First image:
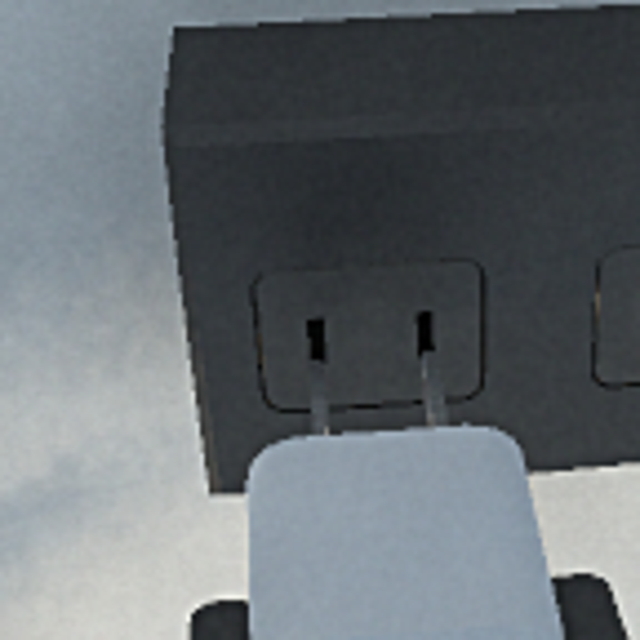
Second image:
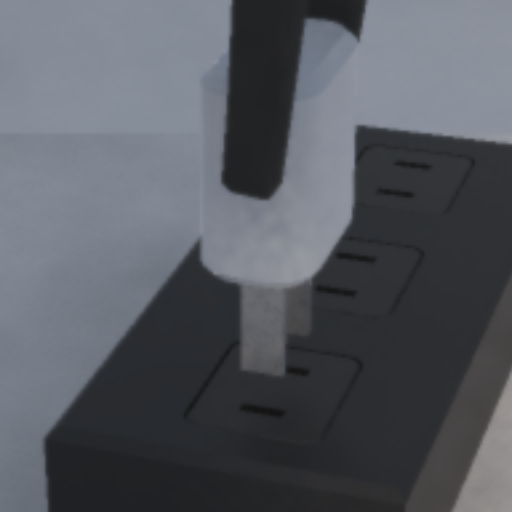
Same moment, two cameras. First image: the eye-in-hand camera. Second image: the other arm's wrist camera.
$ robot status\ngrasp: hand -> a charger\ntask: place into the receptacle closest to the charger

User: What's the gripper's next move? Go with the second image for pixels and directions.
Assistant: It's lined up and straight, so push it straight in.
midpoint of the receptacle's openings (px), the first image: [371, 338]
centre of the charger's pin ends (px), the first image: [373, 375]
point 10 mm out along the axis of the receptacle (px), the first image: [377, 393]
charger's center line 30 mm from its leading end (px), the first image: [396, 566]
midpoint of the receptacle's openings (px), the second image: [275, 389]
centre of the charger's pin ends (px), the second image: [276, 352]
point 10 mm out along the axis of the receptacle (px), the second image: [275, 332]
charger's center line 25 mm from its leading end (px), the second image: [278, 200]
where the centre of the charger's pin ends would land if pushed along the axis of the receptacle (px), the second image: [275, 390]
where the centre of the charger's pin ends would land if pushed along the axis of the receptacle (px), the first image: [369, 339]
